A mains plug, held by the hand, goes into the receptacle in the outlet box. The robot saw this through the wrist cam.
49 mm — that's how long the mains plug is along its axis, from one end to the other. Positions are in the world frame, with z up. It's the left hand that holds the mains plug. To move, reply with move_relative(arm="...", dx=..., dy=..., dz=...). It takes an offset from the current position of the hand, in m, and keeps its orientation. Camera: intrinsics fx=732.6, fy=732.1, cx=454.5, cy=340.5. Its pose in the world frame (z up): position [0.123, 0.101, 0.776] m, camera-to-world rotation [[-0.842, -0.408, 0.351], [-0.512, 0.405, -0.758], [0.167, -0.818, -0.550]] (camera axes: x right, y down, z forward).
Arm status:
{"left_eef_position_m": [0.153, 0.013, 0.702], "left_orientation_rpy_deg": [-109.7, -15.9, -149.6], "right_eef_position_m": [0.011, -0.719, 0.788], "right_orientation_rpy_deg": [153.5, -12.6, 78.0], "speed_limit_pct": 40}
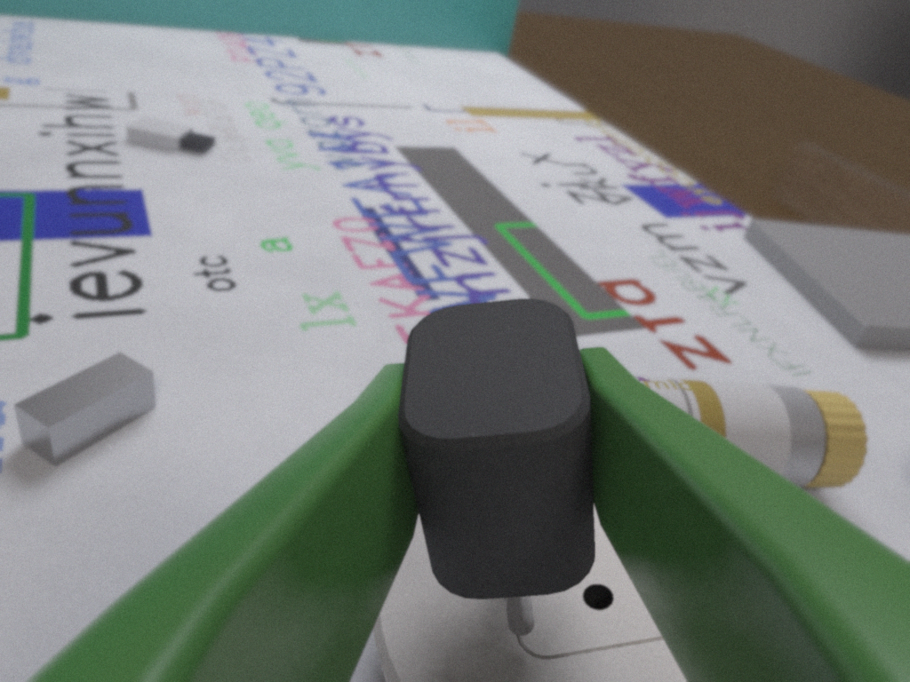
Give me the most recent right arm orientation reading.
[153.5, -12.6, 78.0]
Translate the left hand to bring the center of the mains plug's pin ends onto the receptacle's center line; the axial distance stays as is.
move_relative(arm="left", dx=-0.007, dy=-0.012, dz=0.004)
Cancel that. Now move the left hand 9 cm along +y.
move_relative(arm="left", dx=0.000, dy=0.090, dz=0.000)
